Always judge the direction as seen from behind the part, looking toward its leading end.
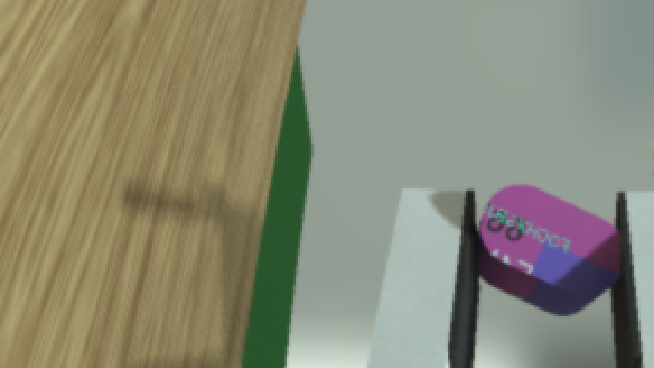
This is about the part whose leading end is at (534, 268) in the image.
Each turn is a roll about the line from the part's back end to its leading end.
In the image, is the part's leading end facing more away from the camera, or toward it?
away
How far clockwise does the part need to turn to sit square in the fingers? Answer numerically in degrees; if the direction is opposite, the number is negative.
-24.0
